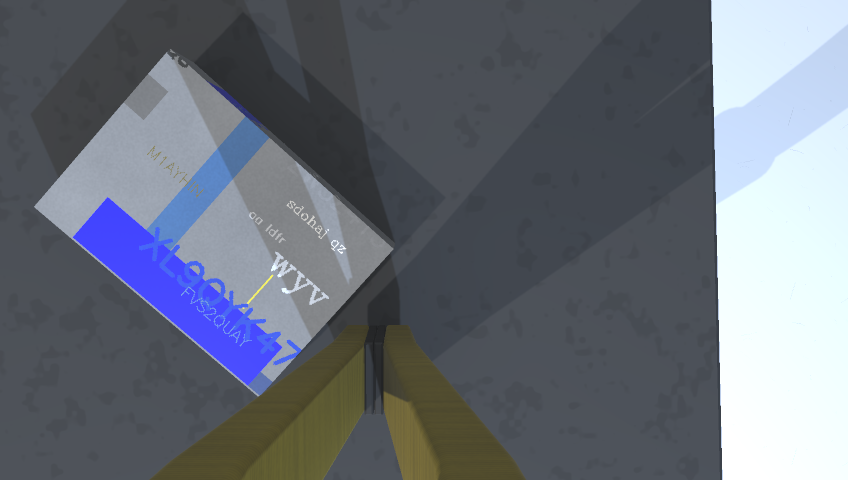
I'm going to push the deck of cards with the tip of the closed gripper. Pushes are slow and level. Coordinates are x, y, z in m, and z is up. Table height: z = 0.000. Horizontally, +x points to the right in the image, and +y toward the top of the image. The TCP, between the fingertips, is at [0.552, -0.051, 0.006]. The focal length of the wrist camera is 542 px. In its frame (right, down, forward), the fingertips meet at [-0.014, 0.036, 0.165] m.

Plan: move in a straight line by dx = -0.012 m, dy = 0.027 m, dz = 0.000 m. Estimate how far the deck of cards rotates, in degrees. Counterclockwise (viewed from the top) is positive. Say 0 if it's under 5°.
14
